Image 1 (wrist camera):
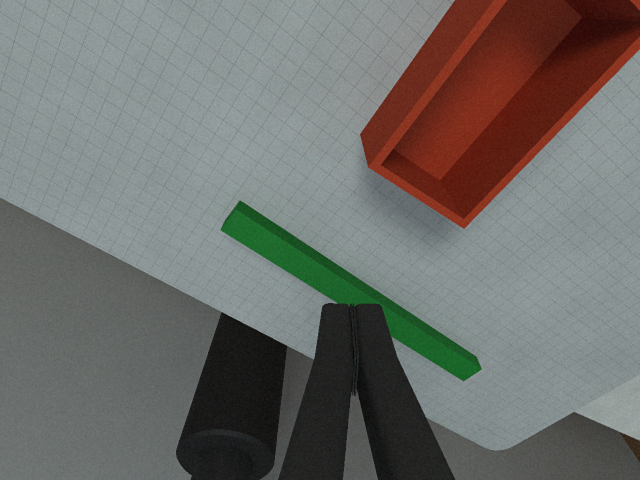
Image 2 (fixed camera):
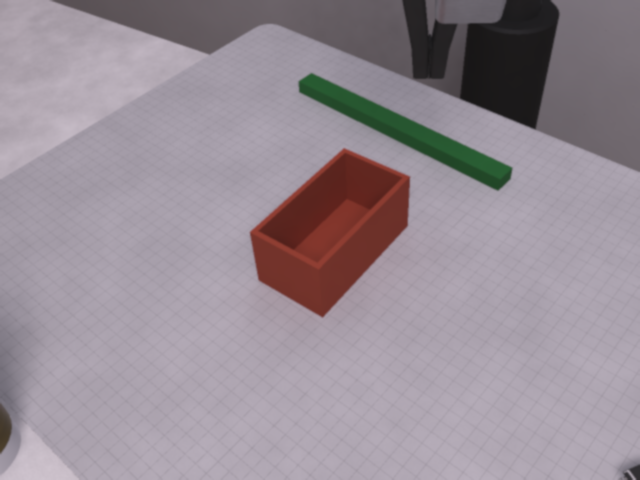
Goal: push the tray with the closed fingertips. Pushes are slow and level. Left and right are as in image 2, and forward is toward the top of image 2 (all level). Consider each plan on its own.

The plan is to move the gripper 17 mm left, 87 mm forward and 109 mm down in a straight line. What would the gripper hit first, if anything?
The bar

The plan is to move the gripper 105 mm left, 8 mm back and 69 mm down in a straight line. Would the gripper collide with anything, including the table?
No

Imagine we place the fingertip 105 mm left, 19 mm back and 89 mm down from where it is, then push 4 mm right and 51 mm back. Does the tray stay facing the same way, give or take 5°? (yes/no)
no

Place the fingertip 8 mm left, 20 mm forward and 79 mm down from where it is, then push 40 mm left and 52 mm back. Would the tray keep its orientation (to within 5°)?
Yes

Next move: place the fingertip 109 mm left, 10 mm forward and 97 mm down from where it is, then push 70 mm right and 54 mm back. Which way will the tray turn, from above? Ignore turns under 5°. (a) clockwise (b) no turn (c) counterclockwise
a

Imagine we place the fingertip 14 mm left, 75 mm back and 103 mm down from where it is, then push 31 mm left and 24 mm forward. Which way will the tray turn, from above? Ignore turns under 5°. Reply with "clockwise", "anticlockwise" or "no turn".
anticlockwise

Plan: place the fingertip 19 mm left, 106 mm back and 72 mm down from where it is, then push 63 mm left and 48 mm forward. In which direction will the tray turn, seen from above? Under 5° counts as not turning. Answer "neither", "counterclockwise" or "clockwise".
clockwise

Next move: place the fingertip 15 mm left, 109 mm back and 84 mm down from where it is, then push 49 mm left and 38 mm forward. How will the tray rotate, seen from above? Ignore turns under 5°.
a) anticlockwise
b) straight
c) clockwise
c

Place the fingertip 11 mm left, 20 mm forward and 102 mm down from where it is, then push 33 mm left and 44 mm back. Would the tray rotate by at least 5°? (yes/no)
no
